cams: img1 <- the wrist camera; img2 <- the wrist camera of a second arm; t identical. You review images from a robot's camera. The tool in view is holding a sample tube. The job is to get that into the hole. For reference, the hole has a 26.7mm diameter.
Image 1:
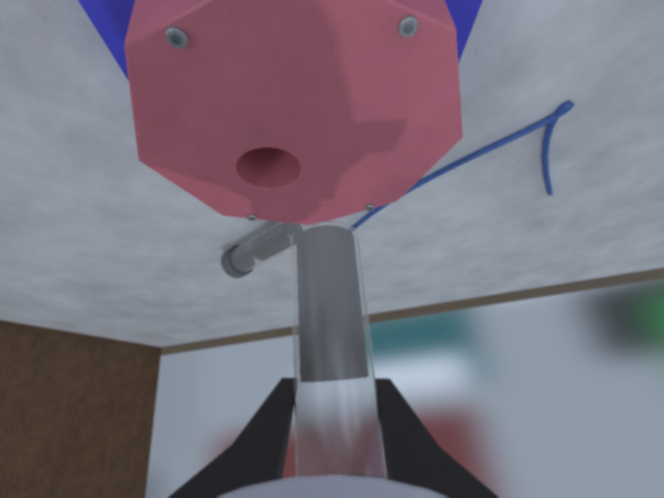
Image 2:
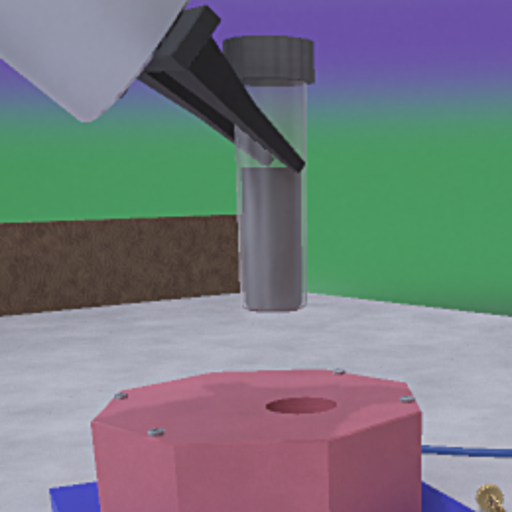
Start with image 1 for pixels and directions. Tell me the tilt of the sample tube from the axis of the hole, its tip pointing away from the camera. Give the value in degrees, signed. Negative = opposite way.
-1
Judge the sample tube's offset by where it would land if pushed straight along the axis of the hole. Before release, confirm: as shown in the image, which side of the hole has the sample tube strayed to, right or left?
Right
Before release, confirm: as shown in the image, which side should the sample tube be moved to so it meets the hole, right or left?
Left
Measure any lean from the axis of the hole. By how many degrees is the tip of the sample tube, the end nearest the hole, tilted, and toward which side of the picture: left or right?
2° to the right
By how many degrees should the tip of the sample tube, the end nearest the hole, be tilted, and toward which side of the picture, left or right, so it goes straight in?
2° to the left
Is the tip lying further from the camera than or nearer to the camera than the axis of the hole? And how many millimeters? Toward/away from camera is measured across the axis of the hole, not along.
Nearer, 3 mm
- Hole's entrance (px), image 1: (269, 169)
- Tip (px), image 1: (324, 235)
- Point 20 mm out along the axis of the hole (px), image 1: (270, 210)
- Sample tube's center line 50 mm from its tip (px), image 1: (334, 378)
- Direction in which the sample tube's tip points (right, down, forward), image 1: [-0.08, -0.91, 0.41]
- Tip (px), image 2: (274, 307)
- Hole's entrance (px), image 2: (301, 405)
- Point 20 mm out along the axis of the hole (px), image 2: (299, 351)
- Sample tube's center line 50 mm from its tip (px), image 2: (271, 168)
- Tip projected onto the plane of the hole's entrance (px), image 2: (277, 395)
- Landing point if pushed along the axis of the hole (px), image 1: (317, 163)
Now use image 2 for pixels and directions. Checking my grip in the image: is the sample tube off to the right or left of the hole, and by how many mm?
Left, 9 mm
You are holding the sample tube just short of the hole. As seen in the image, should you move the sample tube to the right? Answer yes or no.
Yes
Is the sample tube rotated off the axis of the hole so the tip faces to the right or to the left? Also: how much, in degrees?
Left, 1 degree
